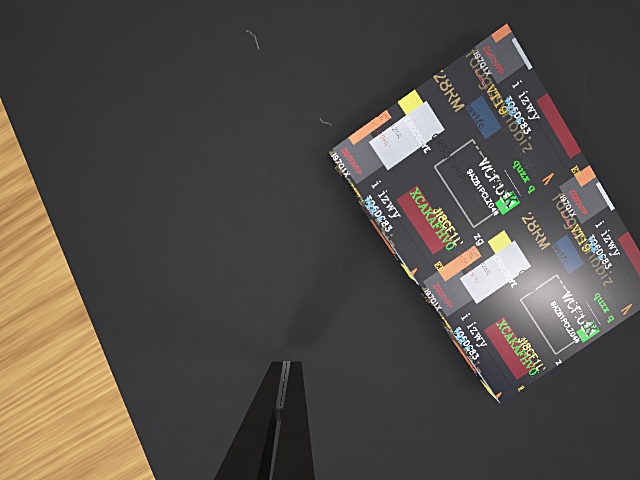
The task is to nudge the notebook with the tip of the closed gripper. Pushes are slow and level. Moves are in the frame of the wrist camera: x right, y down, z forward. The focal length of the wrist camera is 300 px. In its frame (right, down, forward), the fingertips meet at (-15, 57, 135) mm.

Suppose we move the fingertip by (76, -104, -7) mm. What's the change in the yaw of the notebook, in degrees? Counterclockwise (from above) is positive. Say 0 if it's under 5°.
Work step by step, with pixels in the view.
The push goes from (287, 366) to (465, 127).
In the view, it goes mostly up.
The center of mass is at (495, 225).
The push's line passes left of the center of mass.
Pushing up, left of the center of mass, turns it clockwise.
Answer: -37
